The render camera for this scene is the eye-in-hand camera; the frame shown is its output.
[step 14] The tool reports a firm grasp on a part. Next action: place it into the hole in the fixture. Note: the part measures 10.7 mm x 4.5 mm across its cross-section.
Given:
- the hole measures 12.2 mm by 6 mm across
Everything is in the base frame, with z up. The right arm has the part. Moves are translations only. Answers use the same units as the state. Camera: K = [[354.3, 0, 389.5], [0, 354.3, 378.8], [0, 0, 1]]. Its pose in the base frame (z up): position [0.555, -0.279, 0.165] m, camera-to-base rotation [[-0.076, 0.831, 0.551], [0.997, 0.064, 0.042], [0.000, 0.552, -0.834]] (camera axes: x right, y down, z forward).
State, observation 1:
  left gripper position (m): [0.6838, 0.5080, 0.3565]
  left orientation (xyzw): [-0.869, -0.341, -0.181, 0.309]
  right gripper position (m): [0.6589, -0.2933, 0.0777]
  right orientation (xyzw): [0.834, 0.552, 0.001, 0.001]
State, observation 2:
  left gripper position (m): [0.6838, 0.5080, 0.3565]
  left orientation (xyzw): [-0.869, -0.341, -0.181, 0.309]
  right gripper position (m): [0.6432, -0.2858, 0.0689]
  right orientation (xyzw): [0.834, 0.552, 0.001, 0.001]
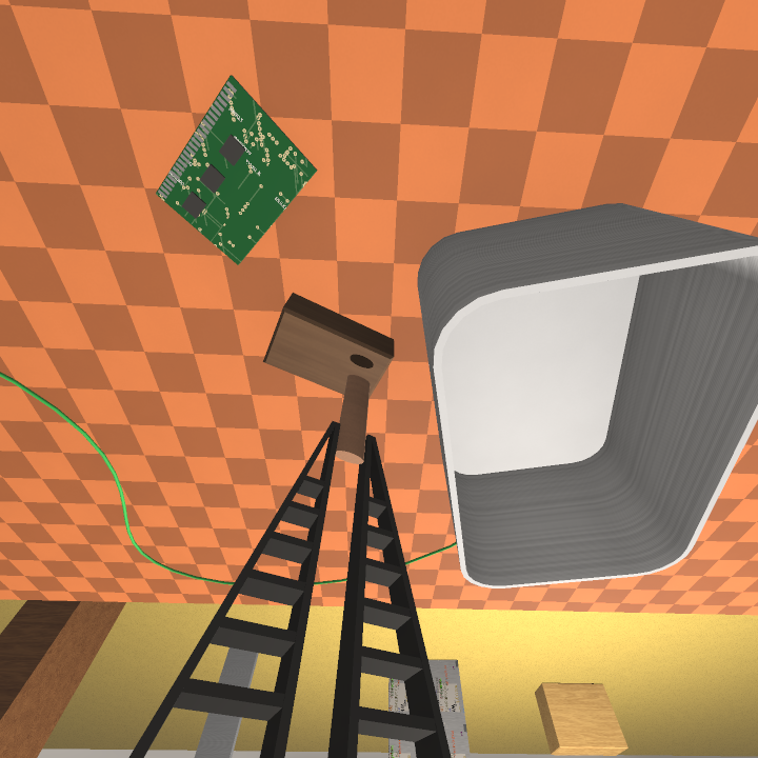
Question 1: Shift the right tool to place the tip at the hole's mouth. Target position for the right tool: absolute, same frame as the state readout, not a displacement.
[0.6426, -0.2856, 0.0532]
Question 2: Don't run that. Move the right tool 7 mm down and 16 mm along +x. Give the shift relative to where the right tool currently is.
[0.0160, 0.0000, -0.0070]
